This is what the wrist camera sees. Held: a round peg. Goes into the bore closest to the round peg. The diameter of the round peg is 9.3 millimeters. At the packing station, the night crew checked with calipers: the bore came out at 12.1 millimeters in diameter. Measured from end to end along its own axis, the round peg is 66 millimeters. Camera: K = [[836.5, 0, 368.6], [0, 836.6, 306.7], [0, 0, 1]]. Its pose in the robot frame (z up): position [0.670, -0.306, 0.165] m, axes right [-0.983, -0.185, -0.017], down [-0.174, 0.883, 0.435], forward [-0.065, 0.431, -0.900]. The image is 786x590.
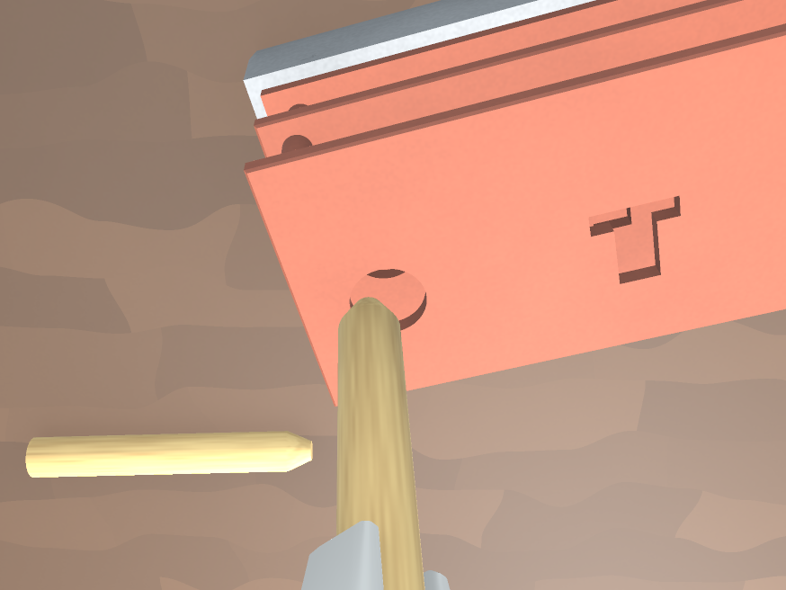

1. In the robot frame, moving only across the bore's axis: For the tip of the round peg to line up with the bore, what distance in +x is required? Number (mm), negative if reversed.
-3.1
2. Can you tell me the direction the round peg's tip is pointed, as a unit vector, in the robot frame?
[0.07, -0.15, -0.99]
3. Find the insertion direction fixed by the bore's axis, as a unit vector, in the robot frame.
[0.07, -0.15, -0.99]
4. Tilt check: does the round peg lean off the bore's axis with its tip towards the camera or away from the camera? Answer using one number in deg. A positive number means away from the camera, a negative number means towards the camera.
0.0
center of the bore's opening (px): [388, 301]
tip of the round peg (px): [368, 308]
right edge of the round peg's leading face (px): [382, 307]
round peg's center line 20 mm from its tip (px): [372, 393]
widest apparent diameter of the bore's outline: 77 px
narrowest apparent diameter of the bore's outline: 63 px
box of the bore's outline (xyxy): [349, 269, 426, 332]
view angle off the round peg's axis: 35.1°
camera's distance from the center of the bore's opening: 13.1 cm
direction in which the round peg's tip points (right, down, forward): [-0.02, -0.57, 0.82]
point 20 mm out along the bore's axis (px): [394, 384]
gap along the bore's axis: 1.7 mm
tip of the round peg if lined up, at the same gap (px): [388, 307]
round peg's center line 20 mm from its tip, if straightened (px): [372, 393]
